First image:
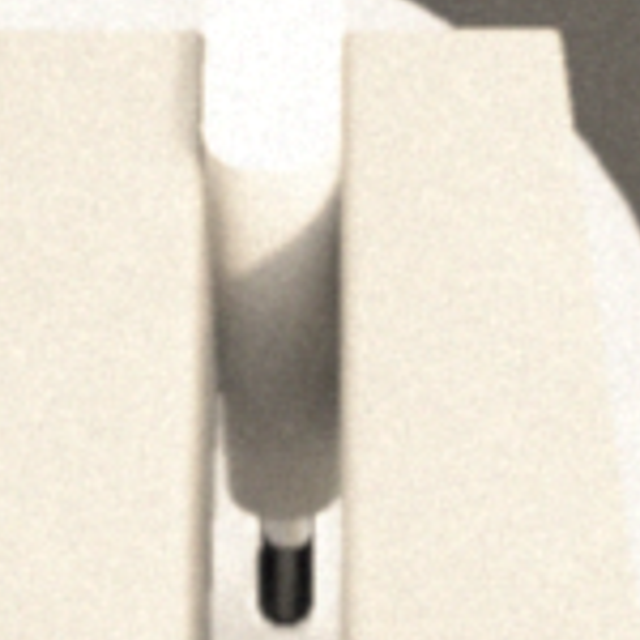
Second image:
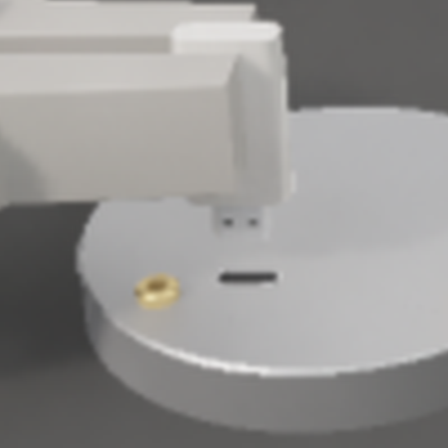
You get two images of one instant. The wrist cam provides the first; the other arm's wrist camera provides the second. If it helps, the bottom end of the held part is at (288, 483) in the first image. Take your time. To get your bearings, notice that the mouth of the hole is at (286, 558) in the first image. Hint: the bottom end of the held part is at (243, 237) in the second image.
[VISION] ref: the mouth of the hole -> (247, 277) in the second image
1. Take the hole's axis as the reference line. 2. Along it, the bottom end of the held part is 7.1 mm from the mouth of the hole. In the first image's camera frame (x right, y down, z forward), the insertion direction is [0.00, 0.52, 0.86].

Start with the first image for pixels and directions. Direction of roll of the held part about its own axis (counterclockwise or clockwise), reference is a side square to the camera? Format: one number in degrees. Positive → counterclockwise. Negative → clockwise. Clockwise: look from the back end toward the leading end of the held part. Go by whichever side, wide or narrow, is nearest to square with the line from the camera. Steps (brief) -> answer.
Across its leading end, its midline runs from (264, 483) to (312, 483)
Square to the camera, that would run from (264, 484) to (312, 482)
So it's rolled about 2° clockwise
Answer: -2
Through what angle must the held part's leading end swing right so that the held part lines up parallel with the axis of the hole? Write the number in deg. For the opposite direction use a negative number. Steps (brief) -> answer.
Leading end at (288, 483)
30 mm back along its center line: (274, 87)
If it were straight, that would be at (273, 87)
The difference has a component of 0.4 px right
At about 23.01 px/mm, that's 0.4 / 23.01 = 0.0 mm
Its back end leans asin(0.0 / 30) = 0° that way
Answer: 0
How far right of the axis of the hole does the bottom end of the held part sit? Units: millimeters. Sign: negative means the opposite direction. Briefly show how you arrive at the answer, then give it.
Leading end at (288, 483), hole at (286, 558)
Gap along the axis ≈ 7.1 mm
Pushed straight in, it lands at (291, 558)
Its miss has a component of 5.2 px right
Scale that way ≈ 18.37 px/mm
Offset = 5.2 / 18.37 = 0.3 mm
Answer: 0.3
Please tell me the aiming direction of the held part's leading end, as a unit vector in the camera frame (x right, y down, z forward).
[0.00, 0.52, 0.86]
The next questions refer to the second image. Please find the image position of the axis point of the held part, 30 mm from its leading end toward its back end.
(227, 50)
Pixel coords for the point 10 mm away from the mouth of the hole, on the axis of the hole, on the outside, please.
(242, 219)
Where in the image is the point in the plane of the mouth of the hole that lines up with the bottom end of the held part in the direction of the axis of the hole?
(247, 278)
